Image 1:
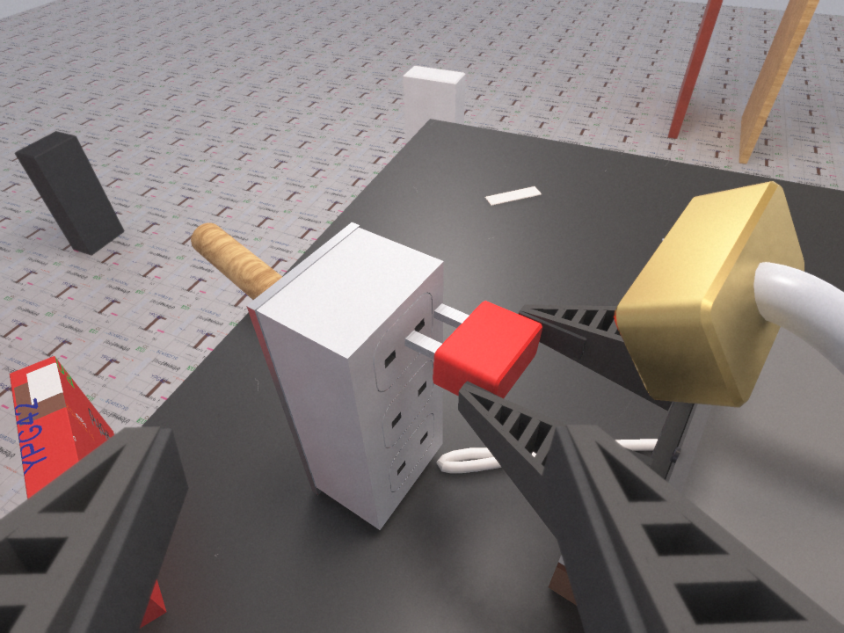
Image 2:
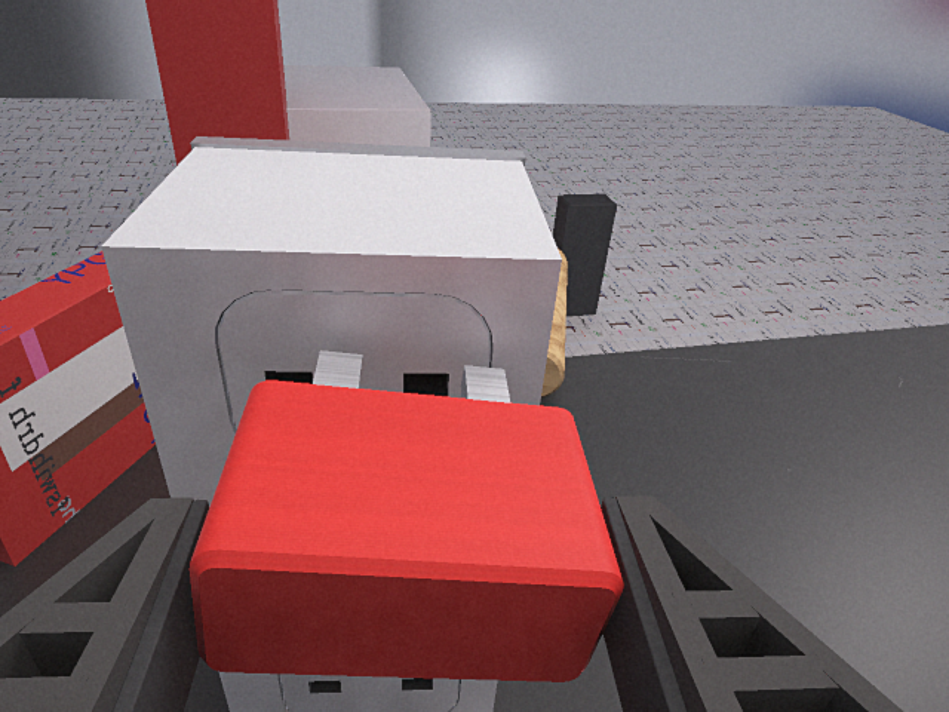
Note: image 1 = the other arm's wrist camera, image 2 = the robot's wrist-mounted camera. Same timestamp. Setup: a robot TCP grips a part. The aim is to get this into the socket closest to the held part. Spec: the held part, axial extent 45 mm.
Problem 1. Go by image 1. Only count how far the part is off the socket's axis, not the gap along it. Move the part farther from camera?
No

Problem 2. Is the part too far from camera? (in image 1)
Yes

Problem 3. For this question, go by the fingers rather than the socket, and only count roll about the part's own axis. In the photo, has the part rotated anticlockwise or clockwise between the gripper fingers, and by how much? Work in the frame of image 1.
It has rotated 6° clockwise between the fingers.

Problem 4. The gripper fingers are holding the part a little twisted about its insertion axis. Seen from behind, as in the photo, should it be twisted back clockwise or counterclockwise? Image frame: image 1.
Counterclockwise

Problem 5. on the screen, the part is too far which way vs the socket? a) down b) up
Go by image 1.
b

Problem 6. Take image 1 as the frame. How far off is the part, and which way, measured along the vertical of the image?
10.6 mm toward the top

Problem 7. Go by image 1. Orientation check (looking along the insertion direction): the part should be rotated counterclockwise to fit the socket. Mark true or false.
True

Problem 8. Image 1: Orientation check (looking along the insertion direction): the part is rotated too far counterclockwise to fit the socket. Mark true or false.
False

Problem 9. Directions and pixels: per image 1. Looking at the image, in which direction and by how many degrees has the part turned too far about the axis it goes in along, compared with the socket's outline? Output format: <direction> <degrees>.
clockwise 6
